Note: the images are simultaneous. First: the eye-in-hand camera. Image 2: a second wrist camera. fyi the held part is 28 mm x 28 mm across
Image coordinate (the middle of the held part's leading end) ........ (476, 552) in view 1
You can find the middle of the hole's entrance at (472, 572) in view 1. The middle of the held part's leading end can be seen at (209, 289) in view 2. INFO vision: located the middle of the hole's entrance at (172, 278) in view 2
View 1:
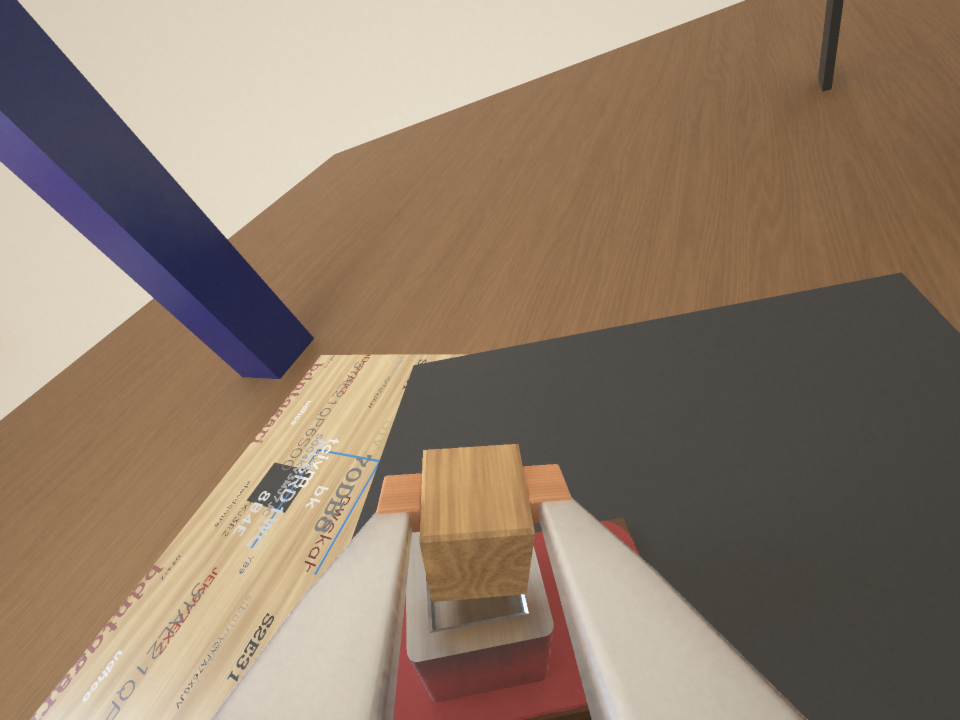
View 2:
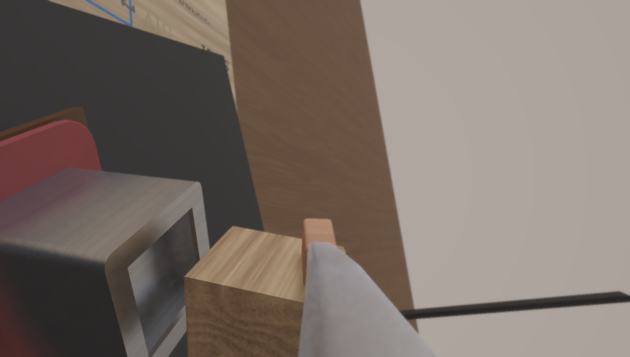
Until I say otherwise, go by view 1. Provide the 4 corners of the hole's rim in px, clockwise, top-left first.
(426, 538), (506, 524), (524, 610), (431, 629)
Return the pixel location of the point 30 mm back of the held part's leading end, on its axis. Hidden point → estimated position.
(474, 500)
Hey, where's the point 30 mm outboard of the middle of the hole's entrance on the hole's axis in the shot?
(464, 526)
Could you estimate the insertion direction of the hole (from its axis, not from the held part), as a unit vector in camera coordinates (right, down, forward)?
[0.07, 0.77, 0.64]
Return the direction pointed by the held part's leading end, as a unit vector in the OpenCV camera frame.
[0.01, 0.77, 0.63]
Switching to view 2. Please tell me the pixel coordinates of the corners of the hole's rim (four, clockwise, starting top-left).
(130, 268), (191, 211), (202, 286), (151, 354)
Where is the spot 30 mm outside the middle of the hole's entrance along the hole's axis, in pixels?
(268, 295)
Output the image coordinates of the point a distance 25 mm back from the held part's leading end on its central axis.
(291, 307)
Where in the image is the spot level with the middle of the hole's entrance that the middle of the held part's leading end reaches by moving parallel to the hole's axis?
(174, 283)
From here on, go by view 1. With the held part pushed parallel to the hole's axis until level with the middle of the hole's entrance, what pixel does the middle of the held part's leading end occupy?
(478, 568)
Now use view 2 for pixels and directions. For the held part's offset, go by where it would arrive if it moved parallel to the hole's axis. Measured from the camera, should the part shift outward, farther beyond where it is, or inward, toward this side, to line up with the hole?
Inward
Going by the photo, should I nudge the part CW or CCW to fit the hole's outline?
Nudge it 4° CCW.
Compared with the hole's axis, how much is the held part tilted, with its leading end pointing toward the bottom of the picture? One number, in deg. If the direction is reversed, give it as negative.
-2
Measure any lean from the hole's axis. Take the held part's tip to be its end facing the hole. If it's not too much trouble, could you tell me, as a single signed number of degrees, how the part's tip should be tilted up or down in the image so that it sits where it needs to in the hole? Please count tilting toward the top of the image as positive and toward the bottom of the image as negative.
-2°
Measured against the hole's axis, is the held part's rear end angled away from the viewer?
yes
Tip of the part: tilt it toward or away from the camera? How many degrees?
Away, 2°
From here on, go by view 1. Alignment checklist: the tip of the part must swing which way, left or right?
right
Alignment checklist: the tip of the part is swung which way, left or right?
left
